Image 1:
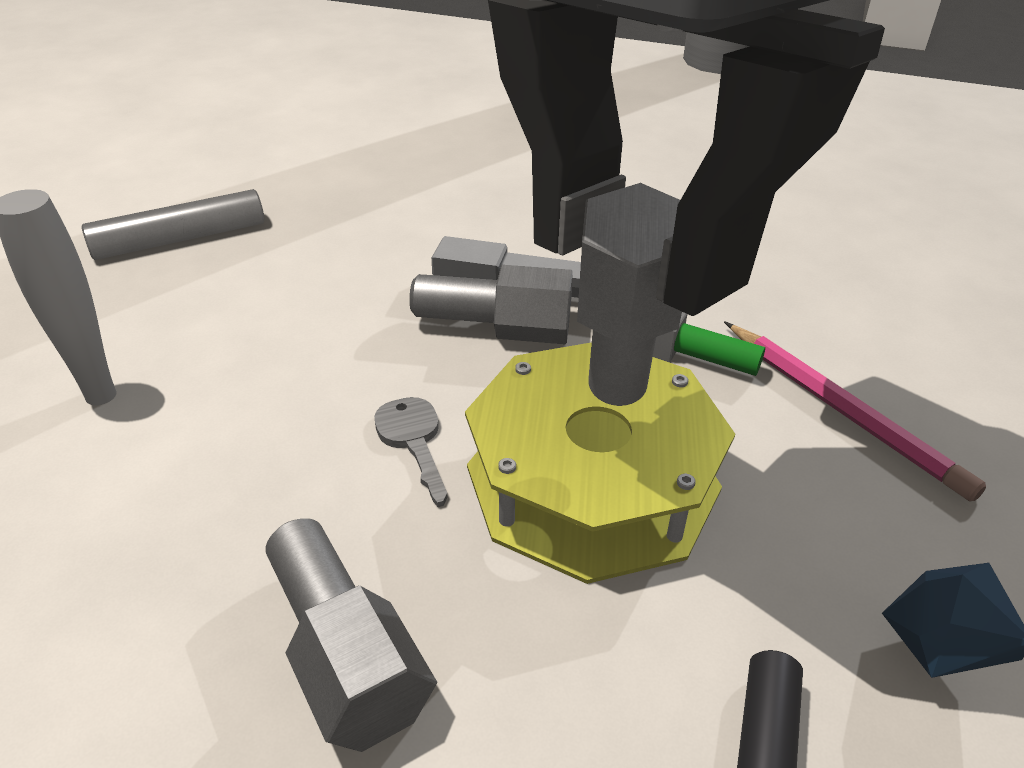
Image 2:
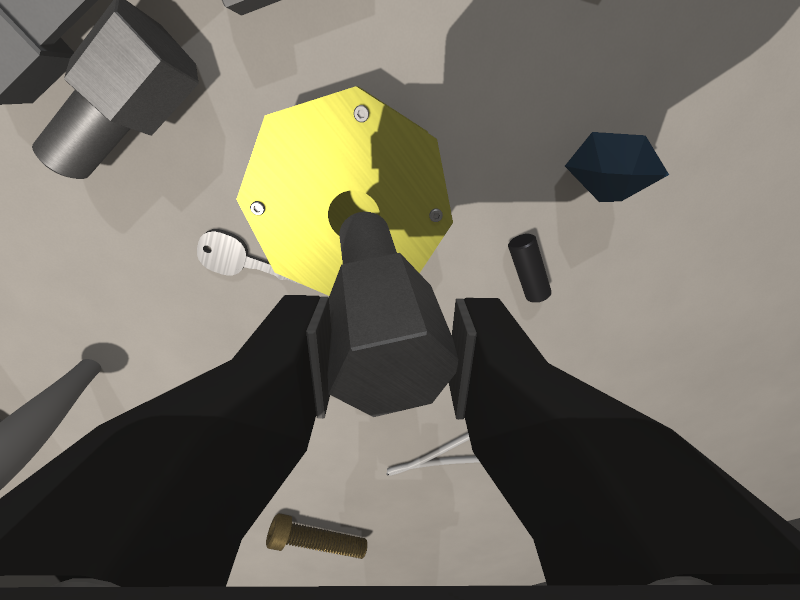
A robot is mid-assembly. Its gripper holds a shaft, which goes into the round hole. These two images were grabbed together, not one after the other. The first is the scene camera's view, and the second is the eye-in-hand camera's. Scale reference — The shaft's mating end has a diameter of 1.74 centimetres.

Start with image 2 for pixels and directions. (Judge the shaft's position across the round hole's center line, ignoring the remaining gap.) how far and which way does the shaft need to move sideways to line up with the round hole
4.2 mm left
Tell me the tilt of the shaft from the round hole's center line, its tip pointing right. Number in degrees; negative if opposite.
-9
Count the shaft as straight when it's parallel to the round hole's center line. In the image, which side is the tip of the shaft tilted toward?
Left
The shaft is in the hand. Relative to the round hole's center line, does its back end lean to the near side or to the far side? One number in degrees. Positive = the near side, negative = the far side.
-8
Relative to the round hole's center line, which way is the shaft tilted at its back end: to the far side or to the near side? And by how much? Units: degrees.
8° to the far side
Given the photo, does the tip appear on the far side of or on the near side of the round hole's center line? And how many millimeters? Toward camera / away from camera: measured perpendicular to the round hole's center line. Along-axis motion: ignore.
1.6 mm to the near side
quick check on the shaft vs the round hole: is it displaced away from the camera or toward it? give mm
toward the camera, 1.6 mm
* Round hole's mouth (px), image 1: (598, 428)
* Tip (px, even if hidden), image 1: (617, 386)
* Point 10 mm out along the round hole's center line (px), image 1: (601, 405)
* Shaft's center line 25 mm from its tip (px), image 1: (624, 330)
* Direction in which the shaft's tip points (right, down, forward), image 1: [0.02, 0.61, 0.79]
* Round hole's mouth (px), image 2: (354, 216)
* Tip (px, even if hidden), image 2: (364, 231)
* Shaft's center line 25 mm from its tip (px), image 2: (373, 273)
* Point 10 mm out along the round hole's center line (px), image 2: (352, 225)
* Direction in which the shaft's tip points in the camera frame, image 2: [-0.19, -0.65, 0.74]
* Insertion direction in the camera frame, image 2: [-0.07, -0.52, 0.85]
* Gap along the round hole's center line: 19.8 mm
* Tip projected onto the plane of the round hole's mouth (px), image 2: (365, 214)
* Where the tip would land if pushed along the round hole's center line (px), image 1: (611, 434)
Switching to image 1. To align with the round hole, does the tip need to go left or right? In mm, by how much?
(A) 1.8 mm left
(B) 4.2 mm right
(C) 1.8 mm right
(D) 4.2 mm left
D
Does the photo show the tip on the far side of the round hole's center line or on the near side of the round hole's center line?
Near side
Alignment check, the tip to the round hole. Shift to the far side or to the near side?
Far side
